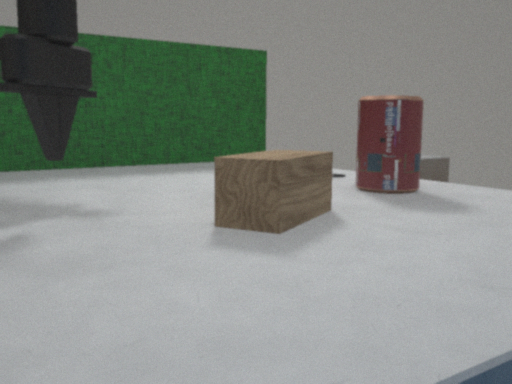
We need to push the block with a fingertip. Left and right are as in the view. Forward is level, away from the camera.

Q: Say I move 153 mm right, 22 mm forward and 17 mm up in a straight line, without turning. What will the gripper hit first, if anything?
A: Nothing
